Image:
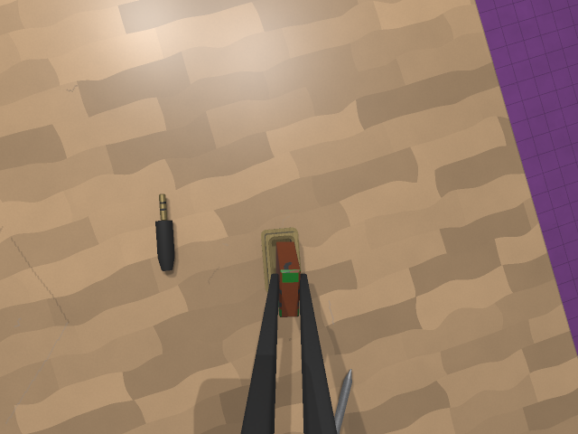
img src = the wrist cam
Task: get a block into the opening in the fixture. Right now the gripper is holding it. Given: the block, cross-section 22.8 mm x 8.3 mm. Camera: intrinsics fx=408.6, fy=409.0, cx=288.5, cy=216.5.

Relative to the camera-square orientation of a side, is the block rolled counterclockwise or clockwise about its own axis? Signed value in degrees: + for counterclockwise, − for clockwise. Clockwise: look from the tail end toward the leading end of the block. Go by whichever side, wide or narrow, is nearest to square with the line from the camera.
-9

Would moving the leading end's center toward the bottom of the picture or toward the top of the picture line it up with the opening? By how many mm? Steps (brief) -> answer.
Leading end at (284,262), opening at (283,263)
Gap along the axis ≈ 21.7 mm
Pushed straight in, it lands at (281,257)
Its miss has a component of 5.9 px toward the top of the picture
Scale that way ≈ 1.92 px/mm
Offset = 5.9 / 1.92 = 3.1 mm
=> Down, 3.1 mm

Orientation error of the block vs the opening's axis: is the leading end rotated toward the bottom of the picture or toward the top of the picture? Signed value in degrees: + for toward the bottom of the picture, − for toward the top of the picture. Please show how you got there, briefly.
Leading end at (284,262)
20 mm back along its center line: (288,286)
If it were straight, that would be at (288,269)
The difference has a component of 17.7 px toward the bottom of the picture
At about 2.38 px/mm, that's 17.7 / 2.38 = 7.4 mm
Its tail end leans asin(7.4 / 20) = 22° that way, so its leading end points toward the top of the picture
=> -22

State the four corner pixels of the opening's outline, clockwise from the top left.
(271,240), (291,238), (295,286), (275,288)

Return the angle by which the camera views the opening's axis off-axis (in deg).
9°

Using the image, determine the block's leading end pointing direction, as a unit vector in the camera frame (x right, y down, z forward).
[-0.09, -0.39, 0.92]

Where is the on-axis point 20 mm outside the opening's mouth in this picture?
(287,268)

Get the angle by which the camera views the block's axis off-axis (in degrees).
30°
